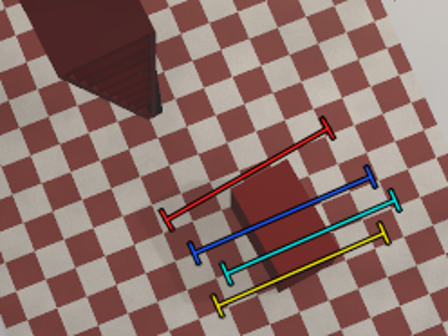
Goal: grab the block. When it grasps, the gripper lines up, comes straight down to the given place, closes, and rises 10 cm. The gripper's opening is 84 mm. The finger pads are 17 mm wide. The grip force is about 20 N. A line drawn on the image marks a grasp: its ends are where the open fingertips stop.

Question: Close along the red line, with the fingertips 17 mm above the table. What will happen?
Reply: It's held firmly, and lifts cleanly.
